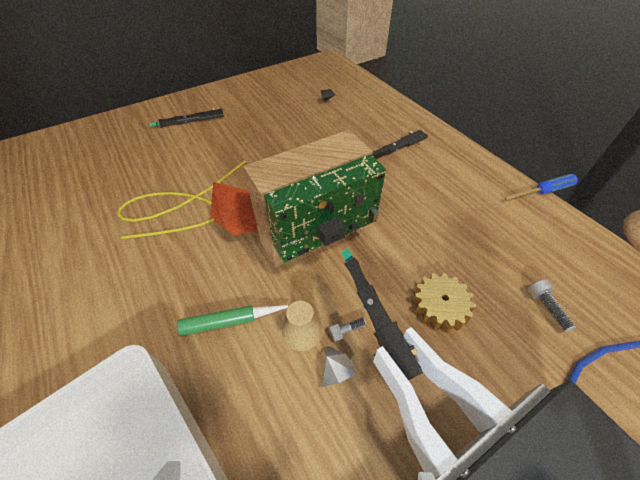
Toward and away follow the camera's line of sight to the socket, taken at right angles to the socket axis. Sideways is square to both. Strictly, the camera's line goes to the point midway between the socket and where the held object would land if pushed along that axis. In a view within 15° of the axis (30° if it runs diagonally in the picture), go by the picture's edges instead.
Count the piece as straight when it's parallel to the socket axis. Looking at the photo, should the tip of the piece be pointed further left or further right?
It should be pointed further left.
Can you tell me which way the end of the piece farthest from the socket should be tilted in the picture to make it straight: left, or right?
Right
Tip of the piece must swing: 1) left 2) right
1
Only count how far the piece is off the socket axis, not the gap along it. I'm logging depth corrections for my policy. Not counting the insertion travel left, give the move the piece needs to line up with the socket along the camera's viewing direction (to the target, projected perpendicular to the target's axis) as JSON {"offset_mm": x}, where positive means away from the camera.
{"offset_mm": 6}
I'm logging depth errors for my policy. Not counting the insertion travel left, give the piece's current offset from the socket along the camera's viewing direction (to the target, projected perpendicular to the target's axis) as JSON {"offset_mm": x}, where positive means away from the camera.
{"offset_mm": -6}
